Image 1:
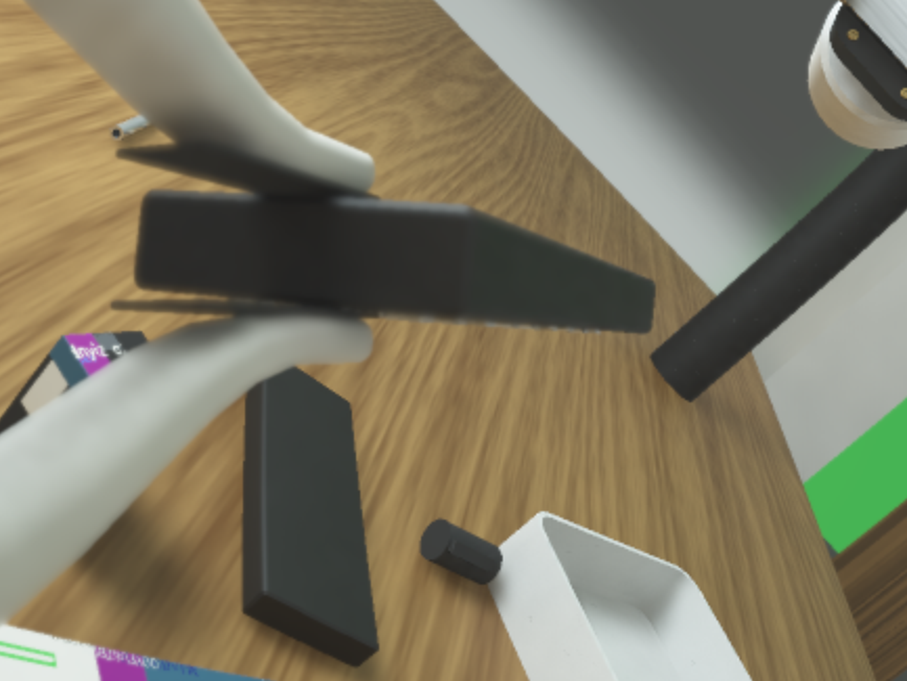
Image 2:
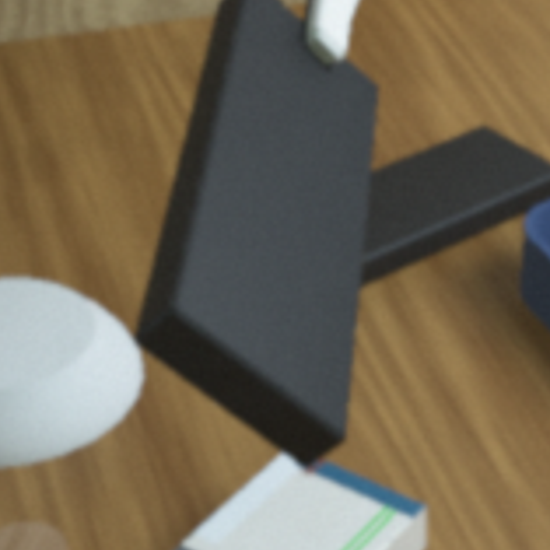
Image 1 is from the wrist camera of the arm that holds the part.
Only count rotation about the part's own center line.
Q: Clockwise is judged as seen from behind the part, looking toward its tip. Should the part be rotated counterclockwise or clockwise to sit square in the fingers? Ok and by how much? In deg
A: counterclockwise, 6°
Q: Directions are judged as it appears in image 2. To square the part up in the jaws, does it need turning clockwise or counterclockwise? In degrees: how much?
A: clockwise, 6°
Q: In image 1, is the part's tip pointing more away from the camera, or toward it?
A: away
